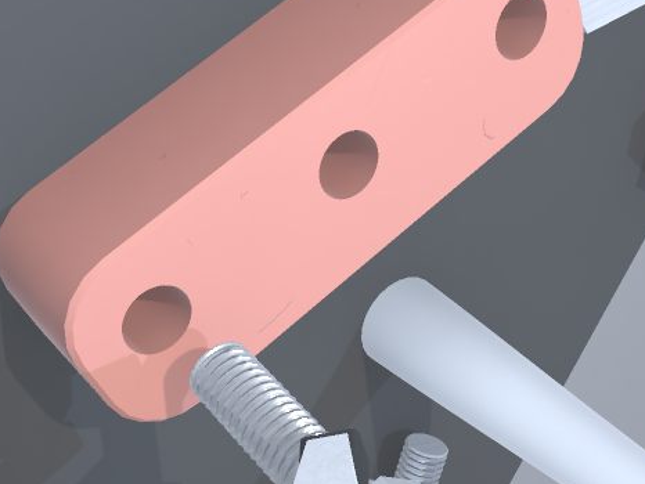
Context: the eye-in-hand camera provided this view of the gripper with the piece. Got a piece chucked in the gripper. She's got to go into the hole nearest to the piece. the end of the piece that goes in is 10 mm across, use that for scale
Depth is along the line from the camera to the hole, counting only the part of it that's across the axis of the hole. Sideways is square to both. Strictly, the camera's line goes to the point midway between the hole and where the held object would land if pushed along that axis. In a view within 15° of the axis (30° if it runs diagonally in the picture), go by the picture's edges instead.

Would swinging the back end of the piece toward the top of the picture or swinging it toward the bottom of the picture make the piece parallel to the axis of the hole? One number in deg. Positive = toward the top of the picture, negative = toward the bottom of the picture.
3
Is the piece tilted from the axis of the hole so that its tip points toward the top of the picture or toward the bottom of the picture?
Up
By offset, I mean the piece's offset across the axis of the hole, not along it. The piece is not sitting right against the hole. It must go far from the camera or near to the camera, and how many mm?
Near to the camera, by 8 mm.
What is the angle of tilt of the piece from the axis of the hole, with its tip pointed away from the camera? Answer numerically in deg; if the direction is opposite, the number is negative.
-9
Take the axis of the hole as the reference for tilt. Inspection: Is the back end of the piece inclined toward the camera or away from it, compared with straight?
The back end is inclined 9° away from the camera.
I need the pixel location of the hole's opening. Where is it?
(157, 320)
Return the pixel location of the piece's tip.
(217, 367)
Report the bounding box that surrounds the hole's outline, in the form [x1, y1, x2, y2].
[122, 285, 191, 354]
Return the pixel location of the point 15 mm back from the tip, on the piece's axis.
(277, 432)
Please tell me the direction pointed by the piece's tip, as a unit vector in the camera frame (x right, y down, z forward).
[-0.62, -0.56, 0.56]
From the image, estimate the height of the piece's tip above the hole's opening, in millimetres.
8 mm
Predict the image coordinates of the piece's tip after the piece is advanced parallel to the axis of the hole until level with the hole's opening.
(191, 343)
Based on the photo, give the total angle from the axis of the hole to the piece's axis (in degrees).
10°
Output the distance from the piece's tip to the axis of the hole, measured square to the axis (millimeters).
8 mm
